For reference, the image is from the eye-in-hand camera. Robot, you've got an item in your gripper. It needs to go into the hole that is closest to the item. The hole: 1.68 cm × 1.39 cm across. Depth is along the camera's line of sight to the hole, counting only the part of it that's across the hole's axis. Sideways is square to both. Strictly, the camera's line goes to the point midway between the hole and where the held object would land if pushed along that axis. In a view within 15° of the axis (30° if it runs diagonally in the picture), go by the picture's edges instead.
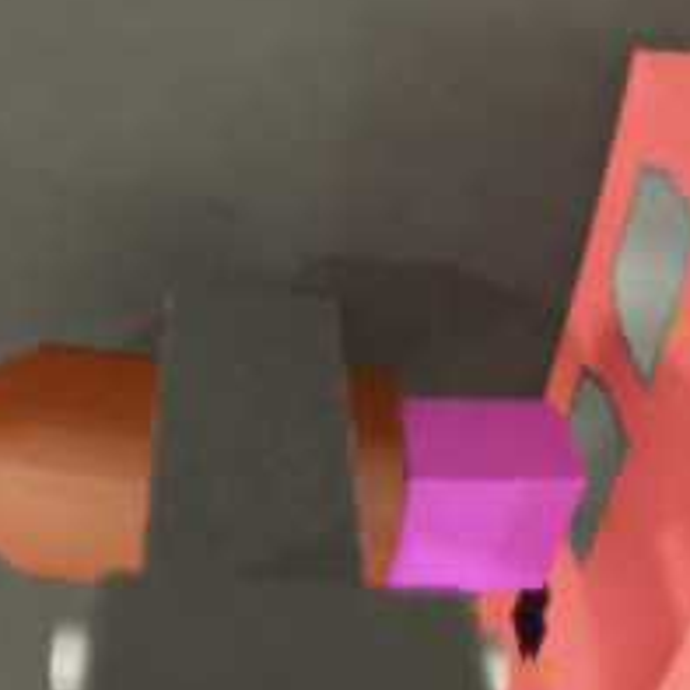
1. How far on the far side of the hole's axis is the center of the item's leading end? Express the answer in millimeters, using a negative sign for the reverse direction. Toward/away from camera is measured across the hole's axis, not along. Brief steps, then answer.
Leading end at (551, 486), hole at (585, 458)
Gap along the axis ≈ 4.8 mm
Pushed straight in, it lands at (596, 485)
Its miss has a component of 11.0 px toward the camera
Scale that way ≈ 3.38 px/mm
Offset = 11.0 / 3.38 = 3.3 mm
So: -3.3

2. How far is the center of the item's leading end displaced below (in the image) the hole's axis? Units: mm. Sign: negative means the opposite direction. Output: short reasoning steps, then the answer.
Leading end at (551, 486), hole at (585, 458)
Gap along the axis ≈ 4.8 mm
Pushed straight in, it lands at (596, 485)
Its miss has a component of 26.8 px down in the image
Scale that way ≈ 9.5 px/mm
Offset = 26.8 / 9.5 = 2.8 mm
So: 2.8

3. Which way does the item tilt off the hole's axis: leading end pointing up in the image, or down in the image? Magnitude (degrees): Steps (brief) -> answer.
Leading end at (551, 486)
50 mm back along its center line: (35, 458)
If it were straight, that would be at (35, 458)
The difference has a component of 0.3 px up in the image
At about 10.08 px/mm, that's 0.3 / 10.08 = 0.0 mm
Its back end leans asin(0.0 / 50) = 0° that way
So: 0 degrees
